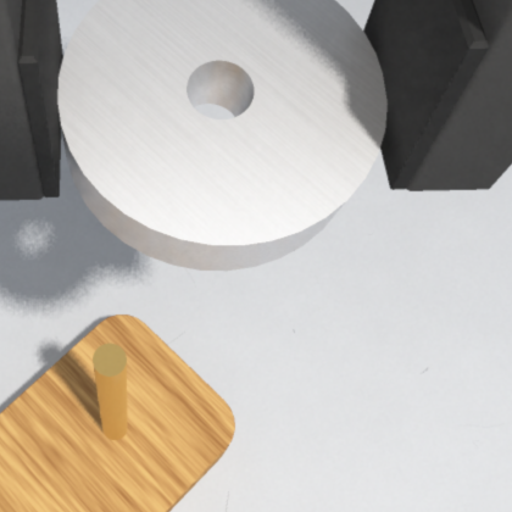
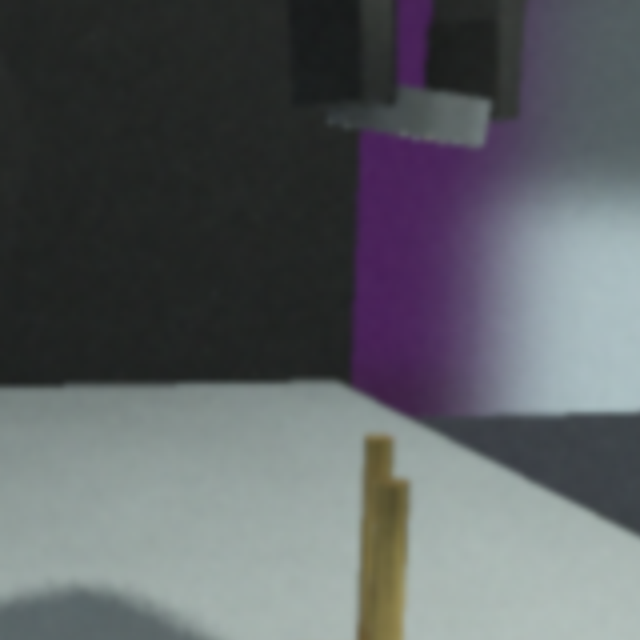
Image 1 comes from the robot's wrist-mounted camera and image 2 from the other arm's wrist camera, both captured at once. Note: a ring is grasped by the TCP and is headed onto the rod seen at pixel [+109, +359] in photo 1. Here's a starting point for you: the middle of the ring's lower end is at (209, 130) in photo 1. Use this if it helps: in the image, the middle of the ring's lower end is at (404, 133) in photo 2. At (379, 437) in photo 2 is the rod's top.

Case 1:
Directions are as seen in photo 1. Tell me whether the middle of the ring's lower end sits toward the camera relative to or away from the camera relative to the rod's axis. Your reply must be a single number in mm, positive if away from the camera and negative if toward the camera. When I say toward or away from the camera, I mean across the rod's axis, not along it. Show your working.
Photo 1: lower end at (209, 130), rod at (109, 359)
Photo 2: lower end at (404, 133), rod at (379, 437)
Let g be the gap along the axis, d the offset away from photo 1's camera, and s the offset to the right in photo 1
s ≈ 14.0 mm
In photo 1 it looks 28.1 mm out along the axis: 0.3 g + 0.94 d - 0.14 s = 28.1
In photo 2 it looks 73.3 mm out along the axis: 0.98 g + 0.14 d + 0.15 s = 73.3
Solving: g = 71.3 mm, d = 9.2 mm
=> 9.2

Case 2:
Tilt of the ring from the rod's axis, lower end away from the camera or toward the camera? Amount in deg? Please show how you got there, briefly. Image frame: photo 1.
If it were straight, the ring would be seen about 35° from end-on
It's seen about 27° from end-on
Its back end leans 35 - 27 = 8° toward the camera, so its lower end points away from the camera
=> Away, 8°

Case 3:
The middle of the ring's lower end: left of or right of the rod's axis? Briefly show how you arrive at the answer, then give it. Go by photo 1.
Lower end at (209, 130), rod at (109, 359)
Gap along the axis ≈ 71.5 mm
Pushed straight on, it lands at (178, 322)
Its miss has a component of 66.4 px right
Scale that way ≈ 4.73 px/mm
Offset = 66.4 / 4.73 = 14.0 mm
=> Right

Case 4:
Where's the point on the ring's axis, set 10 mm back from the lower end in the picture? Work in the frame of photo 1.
(219, 92)

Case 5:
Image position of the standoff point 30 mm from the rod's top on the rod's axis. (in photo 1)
(105, 307)

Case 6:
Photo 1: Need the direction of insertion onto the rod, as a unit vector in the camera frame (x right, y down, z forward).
[0.05, 0.49, 0.87]

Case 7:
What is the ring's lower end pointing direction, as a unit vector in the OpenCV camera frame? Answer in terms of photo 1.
[0.04, 0.35, 0.94]

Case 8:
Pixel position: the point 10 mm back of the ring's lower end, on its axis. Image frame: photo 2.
(411, 91)

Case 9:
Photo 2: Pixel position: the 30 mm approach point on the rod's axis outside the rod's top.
(384, 310)

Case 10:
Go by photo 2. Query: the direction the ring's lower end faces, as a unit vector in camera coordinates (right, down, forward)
[-0.16, 0.96, 0.23]

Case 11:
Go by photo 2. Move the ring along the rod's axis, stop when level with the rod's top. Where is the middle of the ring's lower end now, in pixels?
(392, 424)

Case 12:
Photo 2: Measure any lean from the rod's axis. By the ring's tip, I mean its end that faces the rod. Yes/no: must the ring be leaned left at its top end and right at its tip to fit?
yes

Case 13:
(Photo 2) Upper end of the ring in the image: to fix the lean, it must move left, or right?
left
